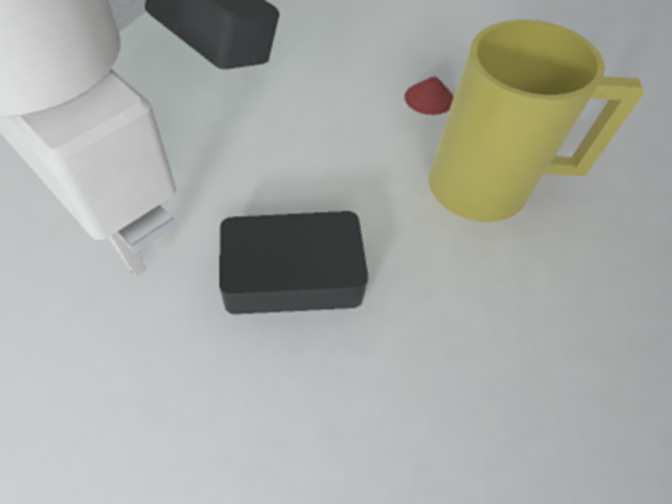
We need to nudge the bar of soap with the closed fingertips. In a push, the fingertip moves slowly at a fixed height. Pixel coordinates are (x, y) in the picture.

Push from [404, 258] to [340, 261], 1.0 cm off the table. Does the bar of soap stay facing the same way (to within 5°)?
Yes.
